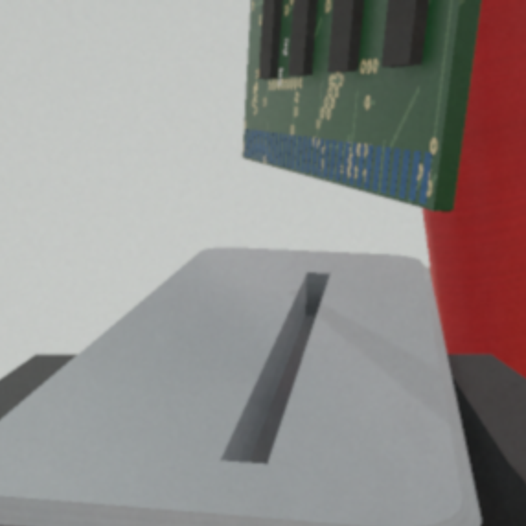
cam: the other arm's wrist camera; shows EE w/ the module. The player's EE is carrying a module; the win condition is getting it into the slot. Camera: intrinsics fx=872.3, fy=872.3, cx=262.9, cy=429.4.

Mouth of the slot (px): [294, 335]
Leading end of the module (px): [314, 177]
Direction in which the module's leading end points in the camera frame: [-0.06, 0.94, 0.34]
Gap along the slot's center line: 14.7 mm
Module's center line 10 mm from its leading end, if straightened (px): [318, 75]
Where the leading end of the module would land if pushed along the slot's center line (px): [308, 313]
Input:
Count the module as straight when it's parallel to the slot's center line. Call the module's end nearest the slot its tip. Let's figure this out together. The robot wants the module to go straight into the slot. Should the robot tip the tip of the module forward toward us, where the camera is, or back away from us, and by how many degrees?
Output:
Back away from us, 1.9 degrees.
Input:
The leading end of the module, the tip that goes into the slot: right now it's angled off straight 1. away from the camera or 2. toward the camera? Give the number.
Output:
2
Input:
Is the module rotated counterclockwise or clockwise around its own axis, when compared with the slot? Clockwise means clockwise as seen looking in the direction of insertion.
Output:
Counterclockwise
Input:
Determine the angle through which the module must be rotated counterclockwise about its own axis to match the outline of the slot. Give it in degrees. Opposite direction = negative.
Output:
-21.5
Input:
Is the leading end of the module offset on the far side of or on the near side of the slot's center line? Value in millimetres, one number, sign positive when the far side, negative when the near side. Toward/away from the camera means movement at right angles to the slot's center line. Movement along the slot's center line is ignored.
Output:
+9.4
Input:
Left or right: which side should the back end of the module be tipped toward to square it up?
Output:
Left
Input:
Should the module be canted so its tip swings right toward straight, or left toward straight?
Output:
Right
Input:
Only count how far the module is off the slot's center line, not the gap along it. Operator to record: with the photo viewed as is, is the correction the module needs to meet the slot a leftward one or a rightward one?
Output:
Leftward
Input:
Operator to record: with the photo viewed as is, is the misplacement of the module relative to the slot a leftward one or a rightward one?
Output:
Rightward
